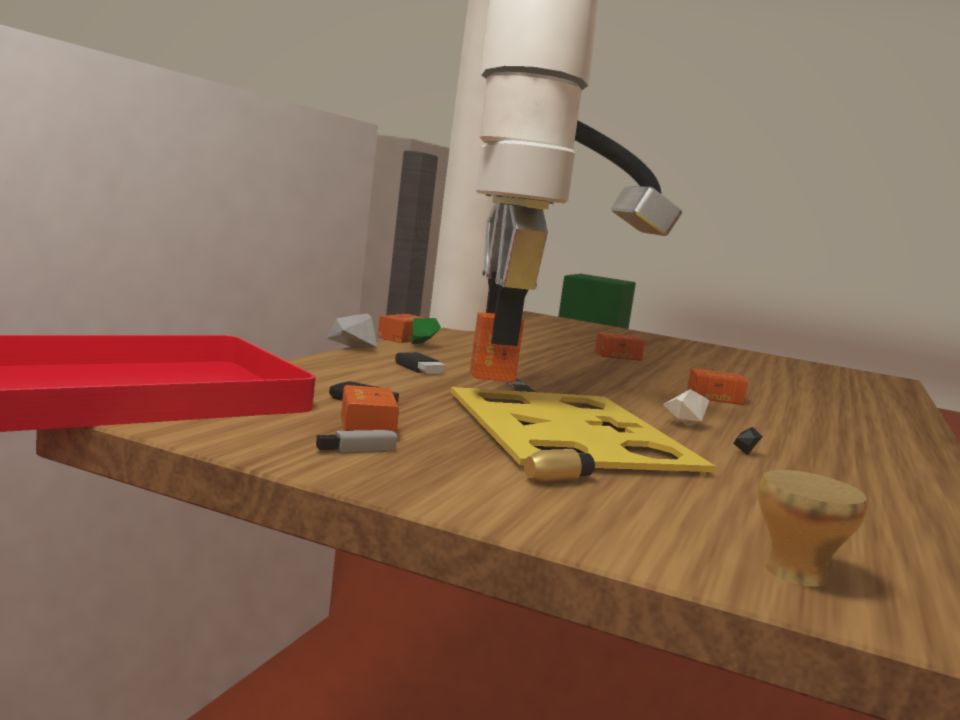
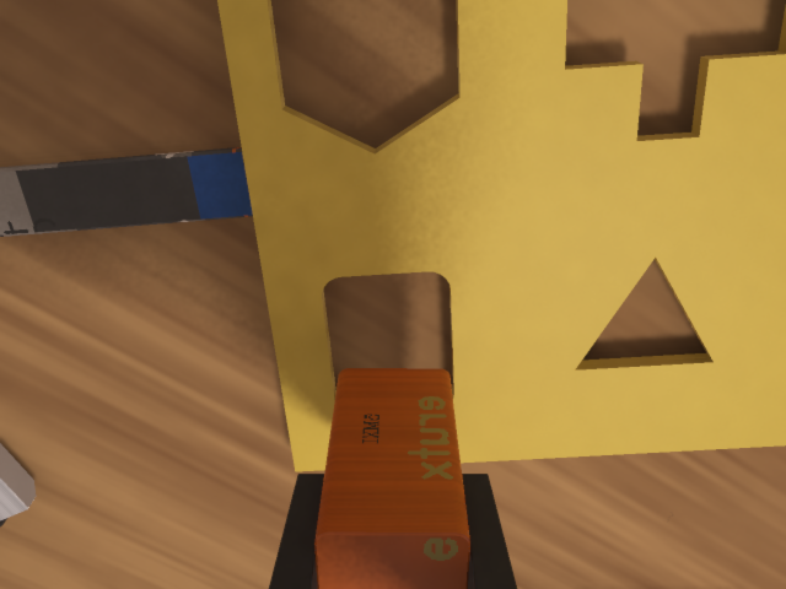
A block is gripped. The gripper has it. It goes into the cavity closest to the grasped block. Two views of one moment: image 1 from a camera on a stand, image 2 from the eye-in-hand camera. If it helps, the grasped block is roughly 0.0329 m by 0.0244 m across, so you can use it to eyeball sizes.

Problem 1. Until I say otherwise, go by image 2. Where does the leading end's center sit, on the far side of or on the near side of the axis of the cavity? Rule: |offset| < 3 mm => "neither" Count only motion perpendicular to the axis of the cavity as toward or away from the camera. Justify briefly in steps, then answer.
Image 2: leading end at (394, 429), cavity at (390, 346)
Image 1: leading end at (492, 377), cavity at (503, 398)
Let g be the gap along the axis, d the offset away from image 2's camera, and s the offset to the right in image 2
s ≈ 0.9 mm
In image 2 it looks 18.7 mm out along the axis: 0.51 g + 0.86 d = 18.7
In image 1 it looks 15.1 mm out along the axis: 0.97 g - 0.06 d - 0.22 s = 15.1
Solving: g = 16.5 mm, d = 12.0 mm
Final answer: far side

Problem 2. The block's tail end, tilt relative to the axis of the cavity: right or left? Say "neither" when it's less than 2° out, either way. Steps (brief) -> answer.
Leading end at (394, 429)
30 mm back along its center line: (393, 526)
If it were straight, that would be at (394, 527)
The difference has a component of 1.1 px left
At about 5.31 px/mm, that's 1.1 / 5.31 = 0.2 mm
Its tail end leans asin(0.2 / 30) = 0° that way
Final answer: neither

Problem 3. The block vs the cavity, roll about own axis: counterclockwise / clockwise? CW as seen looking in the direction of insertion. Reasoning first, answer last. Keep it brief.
Across its leading end, its midline runs from (340, 429) to (448, 429)
Matched to the cavity, that would run from (340, 432) to (448, 426)
So it's rolled about 4° clockwise
Final answer: clockwise
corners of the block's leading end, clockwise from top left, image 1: (468, 371), (508, 375), (516, 382), (474, 378)
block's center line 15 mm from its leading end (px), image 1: (494, 358)
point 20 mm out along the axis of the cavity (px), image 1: (507, 373)
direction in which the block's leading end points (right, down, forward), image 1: [-0.13, 0.98, 0.17]
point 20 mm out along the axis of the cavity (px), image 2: (390, 394)
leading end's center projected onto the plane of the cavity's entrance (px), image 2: (394, 388)
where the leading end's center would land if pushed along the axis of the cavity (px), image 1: (489, 397)

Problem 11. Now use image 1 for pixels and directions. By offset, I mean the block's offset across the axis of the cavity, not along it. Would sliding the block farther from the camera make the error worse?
No
